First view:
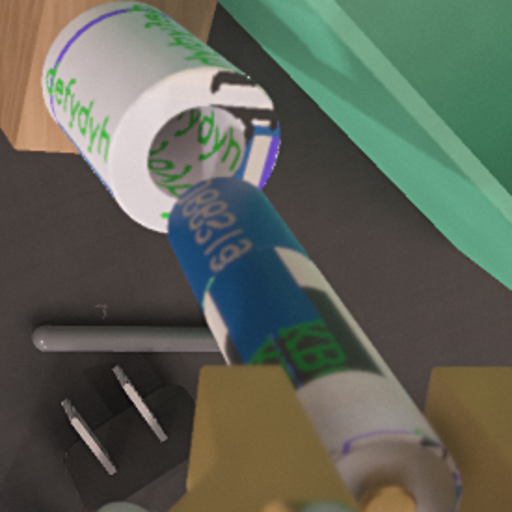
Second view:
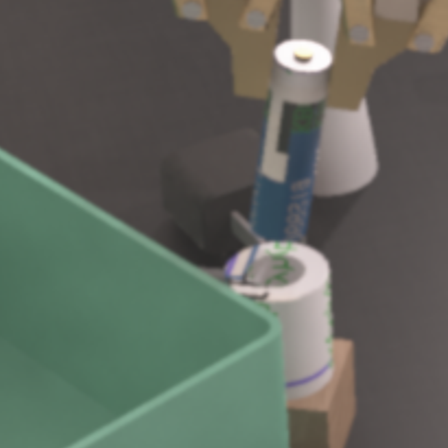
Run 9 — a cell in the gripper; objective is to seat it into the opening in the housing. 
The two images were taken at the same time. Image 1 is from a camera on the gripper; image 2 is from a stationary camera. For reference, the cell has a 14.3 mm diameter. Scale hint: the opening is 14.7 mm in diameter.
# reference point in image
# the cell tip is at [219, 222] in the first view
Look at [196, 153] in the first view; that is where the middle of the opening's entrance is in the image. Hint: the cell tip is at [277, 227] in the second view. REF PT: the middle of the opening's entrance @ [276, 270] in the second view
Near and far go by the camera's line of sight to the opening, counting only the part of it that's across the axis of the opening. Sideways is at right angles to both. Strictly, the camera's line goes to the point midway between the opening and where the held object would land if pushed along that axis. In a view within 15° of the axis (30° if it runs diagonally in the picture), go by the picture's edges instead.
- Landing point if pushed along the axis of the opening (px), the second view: [279, 257]
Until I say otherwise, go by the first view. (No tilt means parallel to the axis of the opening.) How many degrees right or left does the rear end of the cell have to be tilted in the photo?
7° right.
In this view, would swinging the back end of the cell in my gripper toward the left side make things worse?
Yes
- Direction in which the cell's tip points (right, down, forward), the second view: [-0.08, 0.76, 0.65]
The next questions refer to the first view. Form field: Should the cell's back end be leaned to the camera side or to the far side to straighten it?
The back end should be leaned 7° to the far side.
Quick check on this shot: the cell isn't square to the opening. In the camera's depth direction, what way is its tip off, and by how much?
Away from the camera, 7°
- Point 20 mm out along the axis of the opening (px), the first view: [267, 224]
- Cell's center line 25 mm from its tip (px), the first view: [284, 333]
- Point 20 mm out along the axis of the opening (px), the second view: [272, 203]
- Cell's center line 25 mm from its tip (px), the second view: [290, 143]
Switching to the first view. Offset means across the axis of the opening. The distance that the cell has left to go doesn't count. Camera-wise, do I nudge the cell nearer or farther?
nearer
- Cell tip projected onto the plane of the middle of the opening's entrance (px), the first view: [190, 191]
